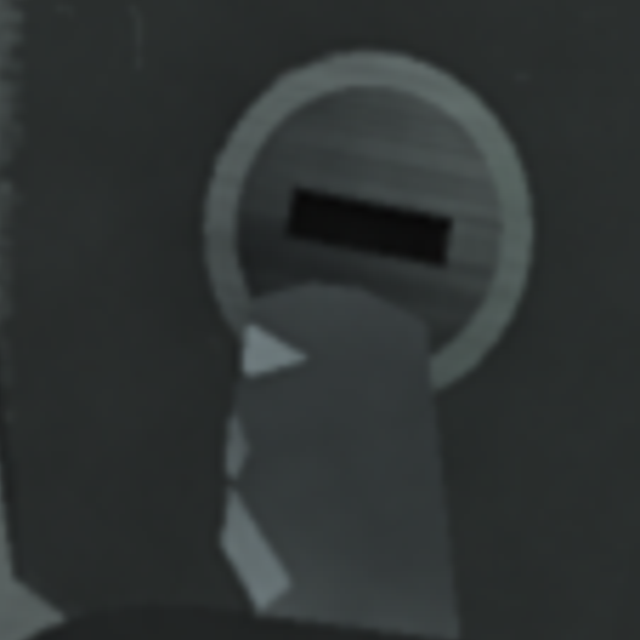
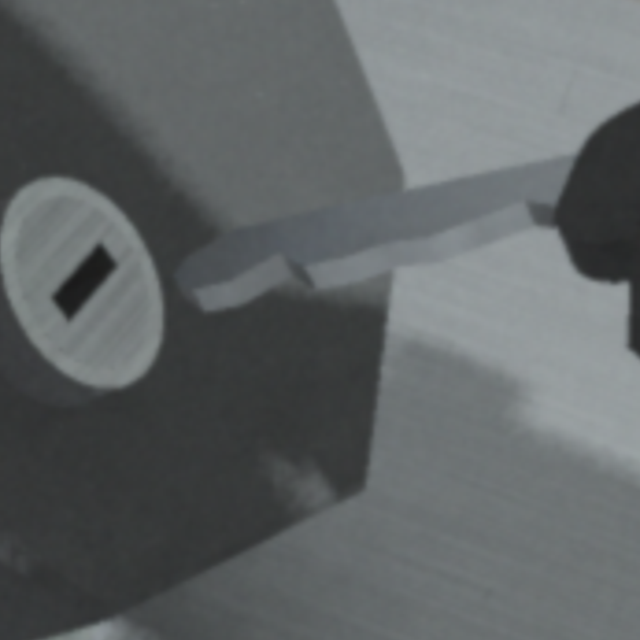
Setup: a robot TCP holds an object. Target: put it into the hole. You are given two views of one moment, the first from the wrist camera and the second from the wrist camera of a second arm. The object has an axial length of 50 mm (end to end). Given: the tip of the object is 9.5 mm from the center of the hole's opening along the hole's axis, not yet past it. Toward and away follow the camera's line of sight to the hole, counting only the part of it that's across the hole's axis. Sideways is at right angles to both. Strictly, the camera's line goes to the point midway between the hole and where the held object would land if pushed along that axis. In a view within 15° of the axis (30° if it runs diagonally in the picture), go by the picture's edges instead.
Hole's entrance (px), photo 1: [369, 226]
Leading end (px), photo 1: [335, 308]
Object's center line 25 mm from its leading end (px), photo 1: [327, 577]
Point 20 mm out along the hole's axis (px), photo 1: [390, 293]
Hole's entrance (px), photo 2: [84, 281]
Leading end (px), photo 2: [185, 278]
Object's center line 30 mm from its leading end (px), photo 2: [564, 197]
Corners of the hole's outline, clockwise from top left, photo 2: [100, 240], [118, 266], [68, 323], [49, 297]
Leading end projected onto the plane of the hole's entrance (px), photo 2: [95, 318]
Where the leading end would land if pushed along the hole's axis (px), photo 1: [330, 275]
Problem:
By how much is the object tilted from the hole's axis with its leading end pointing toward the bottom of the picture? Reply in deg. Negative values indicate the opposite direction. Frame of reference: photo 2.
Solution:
-9.3
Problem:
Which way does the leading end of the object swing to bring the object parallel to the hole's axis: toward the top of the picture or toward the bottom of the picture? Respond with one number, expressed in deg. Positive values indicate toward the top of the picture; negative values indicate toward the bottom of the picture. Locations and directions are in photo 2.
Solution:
-9.3
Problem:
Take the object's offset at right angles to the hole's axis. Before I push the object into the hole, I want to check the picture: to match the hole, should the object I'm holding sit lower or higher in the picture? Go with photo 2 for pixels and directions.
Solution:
higher
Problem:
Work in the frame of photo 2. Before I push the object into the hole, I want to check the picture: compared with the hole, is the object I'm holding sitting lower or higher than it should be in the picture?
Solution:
lower
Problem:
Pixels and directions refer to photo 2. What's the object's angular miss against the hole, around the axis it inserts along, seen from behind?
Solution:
3.7 degrees counterclockwise
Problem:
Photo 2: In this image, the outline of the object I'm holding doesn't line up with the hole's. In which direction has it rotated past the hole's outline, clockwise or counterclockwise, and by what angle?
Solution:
Counterclockwise, 3.7°.
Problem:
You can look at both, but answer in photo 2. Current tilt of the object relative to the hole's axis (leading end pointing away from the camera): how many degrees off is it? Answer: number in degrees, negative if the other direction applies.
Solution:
-2.4
